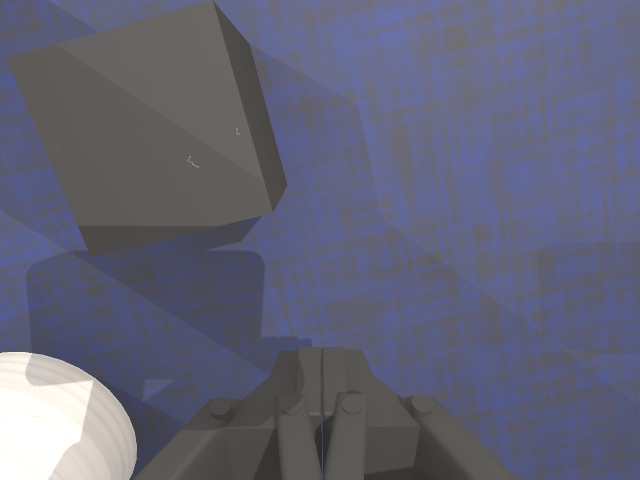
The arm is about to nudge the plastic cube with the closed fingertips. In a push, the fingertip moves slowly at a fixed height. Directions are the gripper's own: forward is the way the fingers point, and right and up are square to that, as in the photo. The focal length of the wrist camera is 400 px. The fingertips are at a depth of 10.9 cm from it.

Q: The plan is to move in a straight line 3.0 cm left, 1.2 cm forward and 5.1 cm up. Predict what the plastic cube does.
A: It slides along with almost no turn.

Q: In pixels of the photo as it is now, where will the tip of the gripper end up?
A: (191, 189)

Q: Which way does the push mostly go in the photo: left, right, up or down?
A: up
